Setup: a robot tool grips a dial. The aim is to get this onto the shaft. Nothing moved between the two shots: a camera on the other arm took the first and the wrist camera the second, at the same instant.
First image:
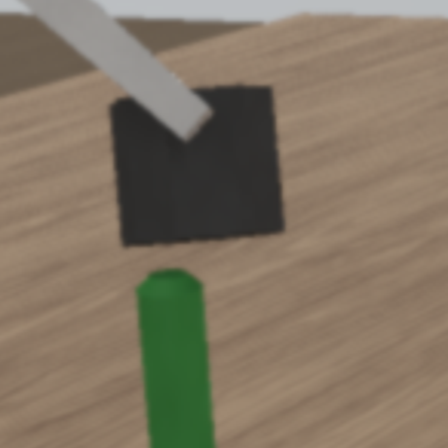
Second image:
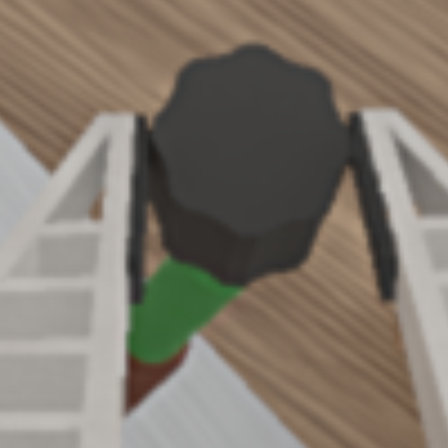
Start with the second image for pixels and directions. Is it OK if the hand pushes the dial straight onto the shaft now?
Not yet. Swing the dial's tail end 16 degrees right and 3 degrees up in the image, pivoting on its leading end. Move the dial 4.6 mm down in the image. Then slide it straight on.
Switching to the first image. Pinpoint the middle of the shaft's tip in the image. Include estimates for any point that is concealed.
(168, 273)
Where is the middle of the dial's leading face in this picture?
(203, 240)
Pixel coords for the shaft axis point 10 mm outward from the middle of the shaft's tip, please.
(161, 195)
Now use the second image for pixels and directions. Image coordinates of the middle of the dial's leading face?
(237, 195)
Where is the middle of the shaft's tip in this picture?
(228, 249)
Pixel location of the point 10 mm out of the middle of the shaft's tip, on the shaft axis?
(261, 216)
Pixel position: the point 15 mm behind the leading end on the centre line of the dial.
(249, 146)
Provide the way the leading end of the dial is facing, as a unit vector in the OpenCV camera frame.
[-0.05, 0.52, 0.85]
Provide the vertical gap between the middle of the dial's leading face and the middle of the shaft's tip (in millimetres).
4.0 mm
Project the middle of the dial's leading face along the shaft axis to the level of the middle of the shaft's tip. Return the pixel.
(225, 209)
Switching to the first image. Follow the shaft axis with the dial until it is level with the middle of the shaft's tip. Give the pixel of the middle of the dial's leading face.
(205, 271)
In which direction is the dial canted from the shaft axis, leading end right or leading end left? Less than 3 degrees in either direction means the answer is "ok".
ok
